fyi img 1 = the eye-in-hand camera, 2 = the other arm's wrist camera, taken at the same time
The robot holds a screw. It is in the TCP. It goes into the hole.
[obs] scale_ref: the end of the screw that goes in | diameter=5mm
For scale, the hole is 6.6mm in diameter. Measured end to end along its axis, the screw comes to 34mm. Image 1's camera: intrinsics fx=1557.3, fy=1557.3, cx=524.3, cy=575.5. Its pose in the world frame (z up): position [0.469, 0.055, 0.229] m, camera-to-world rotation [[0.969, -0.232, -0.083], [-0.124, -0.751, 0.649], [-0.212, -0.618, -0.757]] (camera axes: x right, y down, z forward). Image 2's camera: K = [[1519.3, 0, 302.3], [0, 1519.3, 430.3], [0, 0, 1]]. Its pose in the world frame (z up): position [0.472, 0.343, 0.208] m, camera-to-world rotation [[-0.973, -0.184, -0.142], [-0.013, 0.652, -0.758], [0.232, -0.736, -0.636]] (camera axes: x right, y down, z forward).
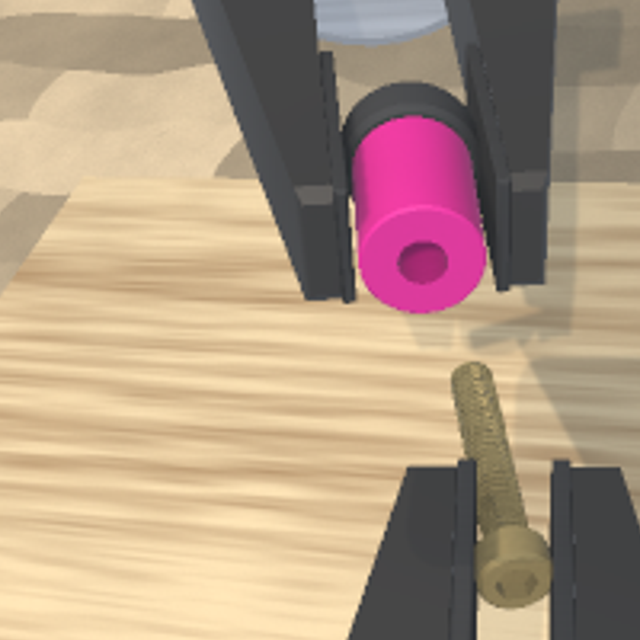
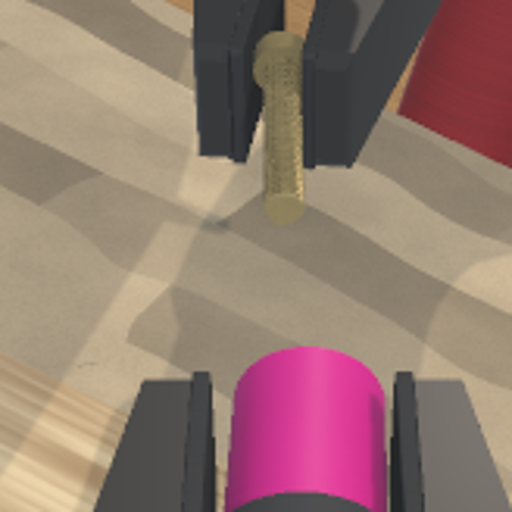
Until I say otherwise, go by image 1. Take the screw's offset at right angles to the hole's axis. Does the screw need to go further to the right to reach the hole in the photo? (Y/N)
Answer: N
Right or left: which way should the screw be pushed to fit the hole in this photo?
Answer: It should be pushed to the left.
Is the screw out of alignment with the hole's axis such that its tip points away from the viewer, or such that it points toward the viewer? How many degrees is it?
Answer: Away, 2°
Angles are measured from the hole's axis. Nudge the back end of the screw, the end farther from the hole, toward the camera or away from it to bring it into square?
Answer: Away from it
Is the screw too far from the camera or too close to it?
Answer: Too close to the camera, by 4.0 mm.
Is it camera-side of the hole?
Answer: Yes.
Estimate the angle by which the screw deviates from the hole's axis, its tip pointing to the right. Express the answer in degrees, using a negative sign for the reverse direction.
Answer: -3
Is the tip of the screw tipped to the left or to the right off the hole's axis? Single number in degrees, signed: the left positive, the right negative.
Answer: 3
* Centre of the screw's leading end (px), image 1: (471, 377)
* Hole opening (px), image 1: (422, 262)
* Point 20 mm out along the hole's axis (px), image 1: (434, 359)
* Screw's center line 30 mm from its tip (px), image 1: (510, 555)
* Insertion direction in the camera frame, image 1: [-0.11, -0.71, 0.69]
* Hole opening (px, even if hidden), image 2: (309, 401)
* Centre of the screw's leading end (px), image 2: (284, 209)
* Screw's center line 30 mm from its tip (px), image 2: (282, 70)
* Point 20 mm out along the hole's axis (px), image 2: (313, 286)
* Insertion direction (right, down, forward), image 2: [-0.03, 0.69, -0.72]
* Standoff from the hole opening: 29.3 mm
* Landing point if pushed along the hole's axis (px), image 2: (274, 371)
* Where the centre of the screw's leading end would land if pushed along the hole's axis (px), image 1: (450, 232)
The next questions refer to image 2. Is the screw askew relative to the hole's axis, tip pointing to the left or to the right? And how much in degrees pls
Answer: Right, 3°
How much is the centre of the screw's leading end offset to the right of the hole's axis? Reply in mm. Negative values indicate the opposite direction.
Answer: -3.8
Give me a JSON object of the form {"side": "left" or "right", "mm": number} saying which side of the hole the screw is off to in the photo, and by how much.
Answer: {"side": "left", "mm": 3.8}
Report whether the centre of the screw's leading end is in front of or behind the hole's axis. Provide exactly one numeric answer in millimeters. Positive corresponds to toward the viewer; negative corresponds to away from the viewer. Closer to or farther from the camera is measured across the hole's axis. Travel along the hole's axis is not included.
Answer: 4.1
